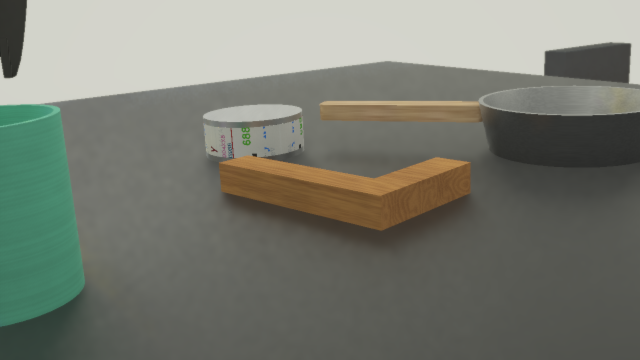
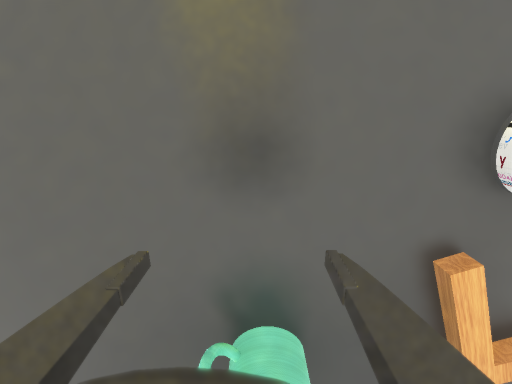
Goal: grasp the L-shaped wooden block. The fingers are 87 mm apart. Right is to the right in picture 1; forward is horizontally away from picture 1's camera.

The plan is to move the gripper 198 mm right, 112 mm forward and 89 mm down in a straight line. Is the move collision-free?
No
